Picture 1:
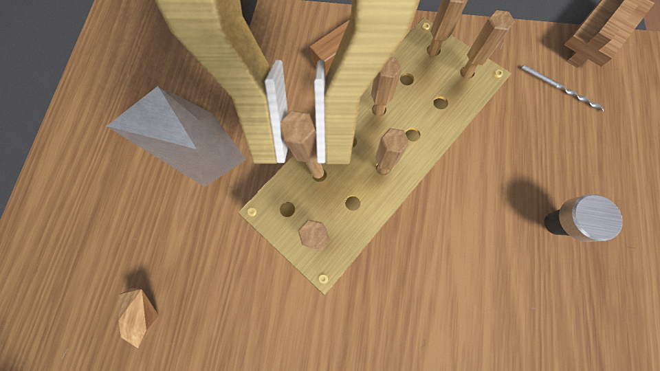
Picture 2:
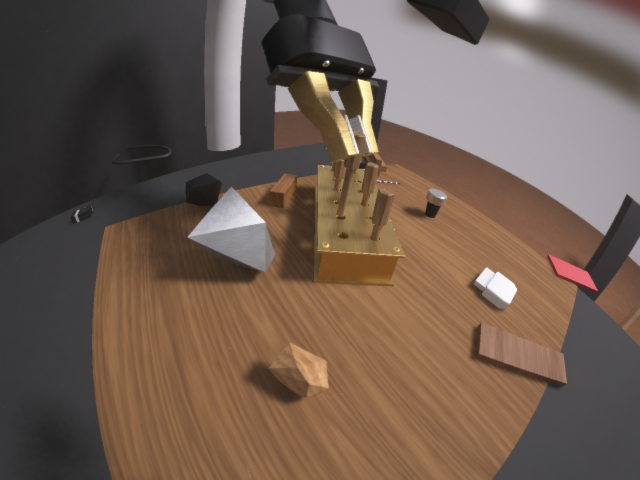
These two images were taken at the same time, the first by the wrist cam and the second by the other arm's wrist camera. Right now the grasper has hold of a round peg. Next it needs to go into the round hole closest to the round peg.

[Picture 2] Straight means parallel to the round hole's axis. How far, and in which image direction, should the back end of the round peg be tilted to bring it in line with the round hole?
3° to the left
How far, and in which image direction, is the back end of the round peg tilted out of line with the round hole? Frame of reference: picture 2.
3° to the right
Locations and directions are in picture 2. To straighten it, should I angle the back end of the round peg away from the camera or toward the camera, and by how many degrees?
Away from the camera, 3 degrees
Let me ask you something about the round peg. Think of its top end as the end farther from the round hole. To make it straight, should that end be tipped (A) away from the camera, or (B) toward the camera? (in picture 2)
A
